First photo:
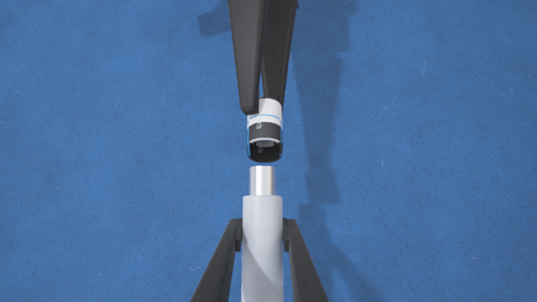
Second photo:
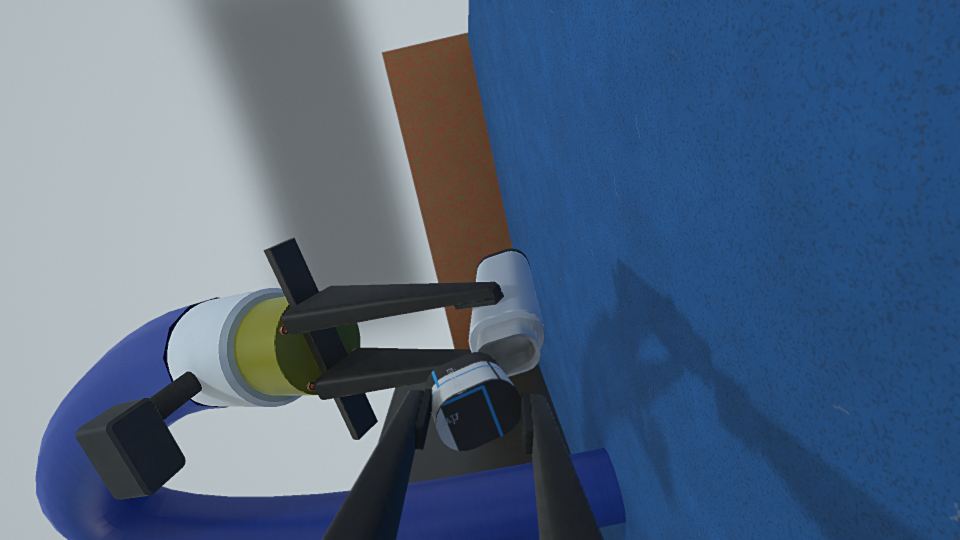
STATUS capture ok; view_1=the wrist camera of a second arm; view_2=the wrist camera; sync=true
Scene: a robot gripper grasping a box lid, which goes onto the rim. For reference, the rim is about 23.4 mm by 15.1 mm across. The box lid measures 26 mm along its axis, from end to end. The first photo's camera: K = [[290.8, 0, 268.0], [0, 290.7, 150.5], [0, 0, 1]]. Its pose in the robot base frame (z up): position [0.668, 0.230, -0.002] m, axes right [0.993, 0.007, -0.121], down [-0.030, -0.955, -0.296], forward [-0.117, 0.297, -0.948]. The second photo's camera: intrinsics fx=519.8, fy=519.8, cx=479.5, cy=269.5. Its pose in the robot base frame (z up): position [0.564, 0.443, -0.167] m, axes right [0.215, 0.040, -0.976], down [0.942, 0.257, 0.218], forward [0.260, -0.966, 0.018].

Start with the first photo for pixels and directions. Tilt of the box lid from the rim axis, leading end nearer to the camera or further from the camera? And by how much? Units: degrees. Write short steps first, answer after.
Leading end at (264, 151)
20 mm back along its center line: (264, 121)
If it were straight, that would be at (264, 116)
The difference has a component of 3.3 px further from the camera
At about 0.6 px/mm, that's 3.3 / 0.6 = 5.5 mm
Its rear end leans asin(5.5 / 20) = 16° that way, so its leading end points nearer to the camera
=> nearer, 16 degrees

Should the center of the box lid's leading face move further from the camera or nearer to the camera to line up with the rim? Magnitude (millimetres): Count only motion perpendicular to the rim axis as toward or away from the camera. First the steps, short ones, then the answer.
The first photo: leading end at (264, 151), rim at (262, 169)
The second photo: leading end at (463, 382), rim at (507, 356)
Let g be the gap along the axis, d the offset away from the first photo's camera, and s the offset to the right in the first photo
s ≈ 1.1 mm
In the first photo it looks 9.5 mm out along the axis: 0.99 g - 0.17 d = 9.5
In the second photo it looks -16.2 mm across the axis (right is positive): 0.96 d + 0.29 s = -16.2
Solving: g = 6.6 mm, d = -17.2 mm
=> further, 17.2 mm

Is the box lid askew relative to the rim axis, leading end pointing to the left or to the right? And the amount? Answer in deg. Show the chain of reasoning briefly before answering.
Leading end at (264, 151)
20 mm back along its center line: (264, 121)
If it were straight, that would be at (264, 116)
The difference has a component of 0.0 px to the left
At about 1.79 px/mm, that's 0.0 / 1.79 = 0.0 mm
Its rear end leans asin(0.0 / 20) = 0° that way
=> 0 degrees

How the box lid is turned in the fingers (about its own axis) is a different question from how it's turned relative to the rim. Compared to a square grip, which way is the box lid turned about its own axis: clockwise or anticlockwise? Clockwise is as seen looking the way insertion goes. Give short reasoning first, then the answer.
Across its leading end, its midline runs from (247, 151) to (282, 151)
Square in the fingers, that would run from (248, 155) to (281, 148)
So it's rolled about 22° anticlockwise
=> anticlockwise

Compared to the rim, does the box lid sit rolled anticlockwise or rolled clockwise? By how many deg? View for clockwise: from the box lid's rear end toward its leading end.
0 degrees

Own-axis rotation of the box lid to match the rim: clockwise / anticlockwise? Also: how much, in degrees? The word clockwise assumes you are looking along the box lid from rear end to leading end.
0 degrees
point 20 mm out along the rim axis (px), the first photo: (263, 136)
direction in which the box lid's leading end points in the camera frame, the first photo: [0.01, 0.87, -0.49]
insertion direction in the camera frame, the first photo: [0.00, 0.97, -0.23]
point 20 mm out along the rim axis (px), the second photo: (509, 383)
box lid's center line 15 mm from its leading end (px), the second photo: (472, 400)
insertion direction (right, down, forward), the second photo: [0.03, -0.27, 0.96]
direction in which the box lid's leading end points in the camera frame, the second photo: [-0.23, -0.17, 0.96]
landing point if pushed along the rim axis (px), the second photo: (464, 373)
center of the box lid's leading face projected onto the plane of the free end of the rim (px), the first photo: (264, 164)

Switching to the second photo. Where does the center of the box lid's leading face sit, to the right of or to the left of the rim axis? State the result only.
left
